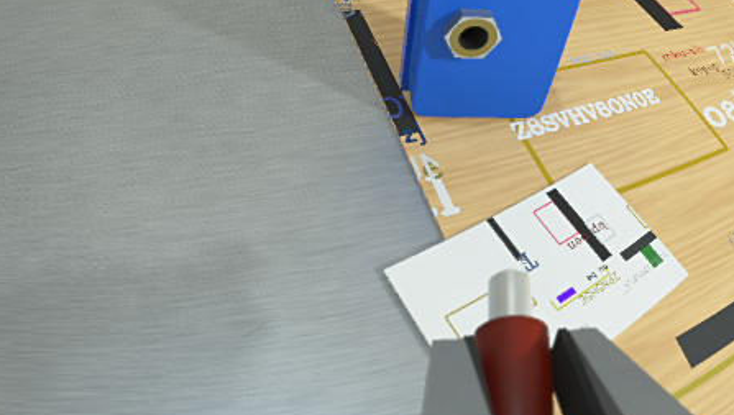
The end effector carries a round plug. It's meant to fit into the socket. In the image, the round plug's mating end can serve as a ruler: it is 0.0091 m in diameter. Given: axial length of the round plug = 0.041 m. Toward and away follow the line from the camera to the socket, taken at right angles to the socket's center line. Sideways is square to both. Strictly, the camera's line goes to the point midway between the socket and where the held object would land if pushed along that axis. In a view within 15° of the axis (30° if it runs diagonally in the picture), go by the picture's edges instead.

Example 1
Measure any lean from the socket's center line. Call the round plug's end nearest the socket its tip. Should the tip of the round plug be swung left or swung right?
It should be swung left.
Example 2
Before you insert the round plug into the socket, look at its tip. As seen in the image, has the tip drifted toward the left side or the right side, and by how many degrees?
The right side, 4.8 degrees
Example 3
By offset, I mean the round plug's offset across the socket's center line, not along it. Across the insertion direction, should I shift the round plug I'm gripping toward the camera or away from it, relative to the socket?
I should shift it away from the camera.
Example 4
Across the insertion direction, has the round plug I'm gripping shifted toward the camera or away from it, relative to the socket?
It has shifted toward the camera.
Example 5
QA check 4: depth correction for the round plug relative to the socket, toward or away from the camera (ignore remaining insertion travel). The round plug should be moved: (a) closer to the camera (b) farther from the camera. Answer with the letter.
b
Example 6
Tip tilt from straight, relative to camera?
11.4° away from the camera.
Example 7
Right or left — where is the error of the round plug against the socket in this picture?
Left
